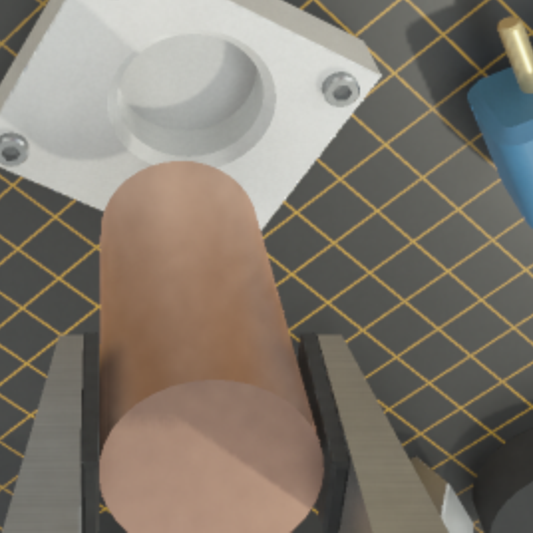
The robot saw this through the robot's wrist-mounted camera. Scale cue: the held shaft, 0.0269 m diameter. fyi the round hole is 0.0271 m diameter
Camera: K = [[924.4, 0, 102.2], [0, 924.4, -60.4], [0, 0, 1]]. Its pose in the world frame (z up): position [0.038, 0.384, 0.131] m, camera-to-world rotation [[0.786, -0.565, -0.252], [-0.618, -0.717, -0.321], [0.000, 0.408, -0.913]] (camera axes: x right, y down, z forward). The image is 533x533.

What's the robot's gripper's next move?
Swing the held shaft's back end 8° farther from the camera, pivoting on its tip. Shift the held shaft 5.1 mm right and 12.6 mm closer to the camera. Then slide it straight in.
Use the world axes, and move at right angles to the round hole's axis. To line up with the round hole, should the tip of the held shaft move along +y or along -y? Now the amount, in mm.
+y, 8.4 mm
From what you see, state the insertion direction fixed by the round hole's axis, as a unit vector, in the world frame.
[0.00, 0.00, -1.00]
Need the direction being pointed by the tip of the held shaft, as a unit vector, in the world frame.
[-0.08, -0.11, -0.99]
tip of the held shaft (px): (179, 230)
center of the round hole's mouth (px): (191, 103)
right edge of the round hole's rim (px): (265, 94)
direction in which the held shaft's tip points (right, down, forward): [0.00, -0.28, 0.96]
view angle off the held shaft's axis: 34°
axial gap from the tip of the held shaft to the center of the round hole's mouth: 18.9 mm
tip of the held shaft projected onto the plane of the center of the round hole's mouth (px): (171, 161)
